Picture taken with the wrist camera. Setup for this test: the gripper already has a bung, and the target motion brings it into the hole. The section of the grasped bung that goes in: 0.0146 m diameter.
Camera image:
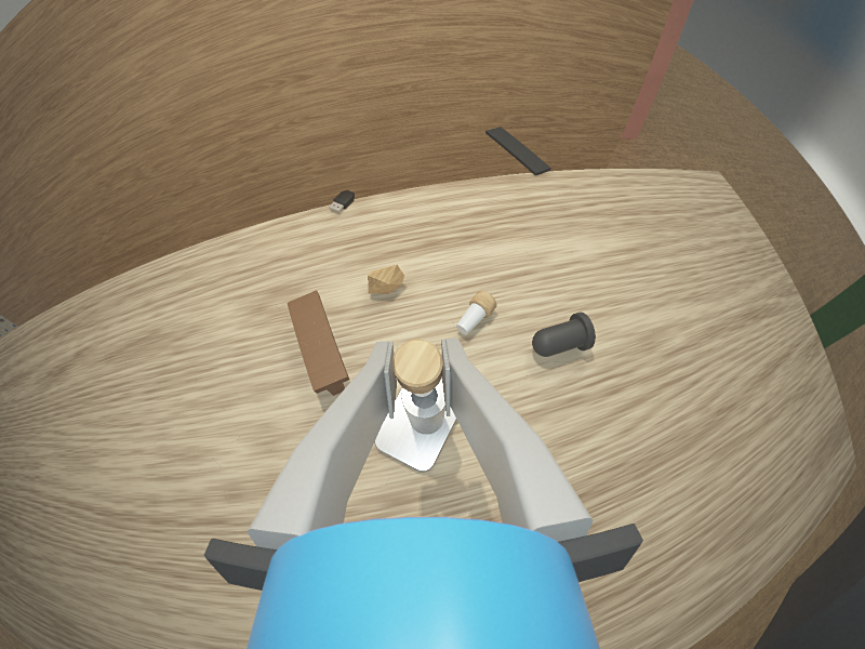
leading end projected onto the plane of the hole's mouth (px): (423, 394)
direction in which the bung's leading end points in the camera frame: [0.02, 0.42, 0.90]
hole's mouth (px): (424, 395)
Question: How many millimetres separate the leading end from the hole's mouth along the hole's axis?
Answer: Unclear from nearly end-on: about 3 to 23 mm. A side view would help.
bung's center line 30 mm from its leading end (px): (418, 367)
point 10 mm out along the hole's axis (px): (424, 391)
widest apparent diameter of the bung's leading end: 23 px
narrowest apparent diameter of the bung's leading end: 22 px
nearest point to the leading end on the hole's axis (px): (423, 386)
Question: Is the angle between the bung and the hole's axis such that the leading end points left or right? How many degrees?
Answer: right, 1.4°
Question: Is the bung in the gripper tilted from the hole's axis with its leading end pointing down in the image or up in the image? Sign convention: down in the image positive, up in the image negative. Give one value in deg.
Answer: -0.1
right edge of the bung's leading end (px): (433, 385)
